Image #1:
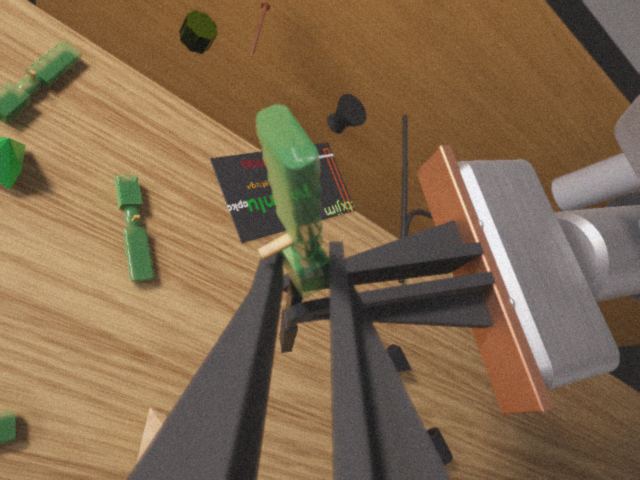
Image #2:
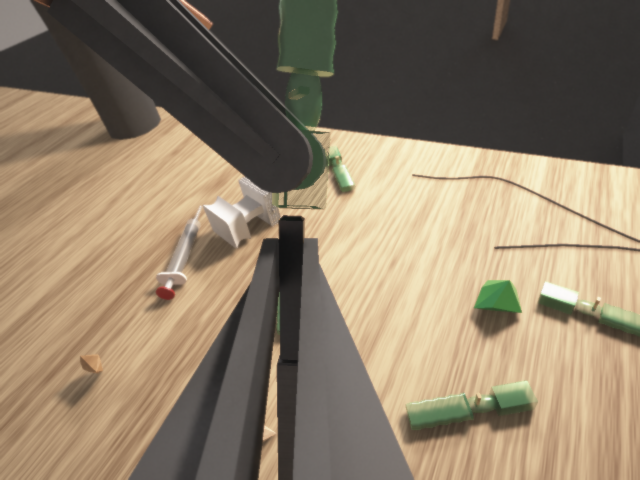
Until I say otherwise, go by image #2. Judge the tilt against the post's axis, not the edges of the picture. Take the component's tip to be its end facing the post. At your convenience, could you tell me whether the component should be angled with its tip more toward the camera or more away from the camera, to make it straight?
Away

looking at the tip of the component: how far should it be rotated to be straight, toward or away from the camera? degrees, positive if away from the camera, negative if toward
+7°

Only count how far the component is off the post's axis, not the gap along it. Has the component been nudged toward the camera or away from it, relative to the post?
Toward it

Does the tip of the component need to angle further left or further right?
Further right

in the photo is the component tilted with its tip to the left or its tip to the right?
left

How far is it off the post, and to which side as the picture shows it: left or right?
1.9 mm to the right

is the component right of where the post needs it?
yes

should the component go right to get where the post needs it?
no
